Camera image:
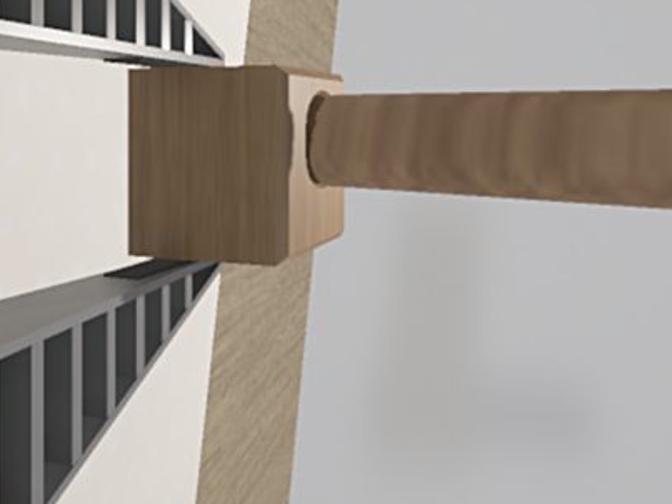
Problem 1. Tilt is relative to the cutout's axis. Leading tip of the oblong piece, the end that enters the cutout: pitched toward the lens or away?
Away
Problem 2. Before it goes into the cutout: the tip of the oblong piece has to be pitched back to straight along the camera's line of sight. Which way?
Toward the lens
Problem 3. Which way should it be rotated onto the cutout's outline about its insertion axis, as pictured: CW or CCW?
CCW
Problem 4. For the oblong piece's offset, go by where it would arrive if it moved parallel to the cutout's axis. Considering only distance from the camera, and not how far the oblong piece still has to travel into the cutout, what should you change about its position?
Move it farther from the camera
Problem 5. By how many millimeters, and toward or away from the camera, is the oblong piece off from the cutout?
9.8 mm toward the camera.
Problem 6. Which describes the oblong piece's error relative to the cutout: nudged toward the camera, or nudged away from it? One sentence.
It's nudged toward the camera.
